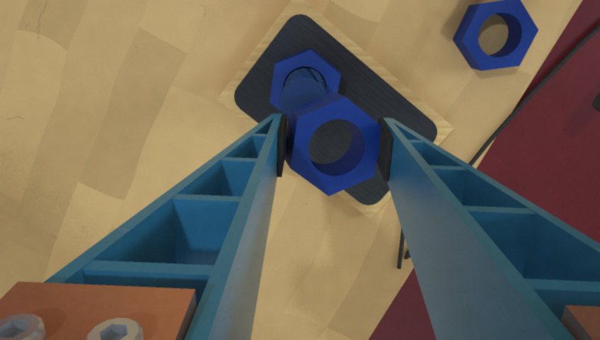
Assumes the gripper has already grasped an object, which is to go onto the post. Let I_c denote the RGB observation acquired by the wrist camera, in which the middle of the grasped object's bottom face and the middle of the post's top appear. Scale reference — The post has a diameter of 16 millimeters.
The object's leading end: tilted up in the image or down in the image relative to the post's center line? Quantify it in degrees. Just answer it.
Down, 0.6°
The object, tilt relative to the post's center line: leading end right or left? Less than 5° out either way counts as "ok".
Left
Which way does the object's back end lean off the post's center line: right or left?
Right
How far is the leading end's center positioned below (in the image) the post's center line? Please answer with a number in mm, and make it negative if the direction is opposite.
10.7
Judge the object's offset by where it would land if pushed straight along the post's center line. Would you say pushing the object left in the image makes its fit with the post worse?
No
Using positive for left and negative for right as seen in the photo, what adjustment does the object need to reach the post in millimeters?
+7.2 mm
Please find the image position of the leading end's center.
(325, 138)
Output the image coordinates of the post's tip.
(303, 102)
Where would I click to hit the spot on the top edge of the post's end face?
(303, 79)
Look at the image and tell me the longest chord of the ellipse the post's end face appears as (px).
46 px
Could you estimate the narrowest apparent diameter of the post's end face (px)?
45 px
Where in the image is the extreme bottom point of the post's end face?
(303, 124)
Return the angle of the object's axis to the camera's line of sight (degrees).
18.5°
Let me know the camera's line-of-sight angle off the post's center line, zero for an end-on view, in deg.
8.7°
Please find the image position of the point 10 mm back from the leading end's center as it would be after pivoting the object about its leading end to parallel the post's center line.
(326, 145)
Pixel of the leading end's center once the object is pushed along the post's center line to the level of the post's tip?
(325, 135)
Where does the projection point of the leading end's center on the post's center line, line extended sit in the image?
(303, 104)
